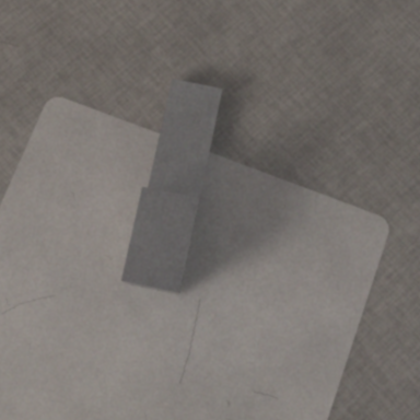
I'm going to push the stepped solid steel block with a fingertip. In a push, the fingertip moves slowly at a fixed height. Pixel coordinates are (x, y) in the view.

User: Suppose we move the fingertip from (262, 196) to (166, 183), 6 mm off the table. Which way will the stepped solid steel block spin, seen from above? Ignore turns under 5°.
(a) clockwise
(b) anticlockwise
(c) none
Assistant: b
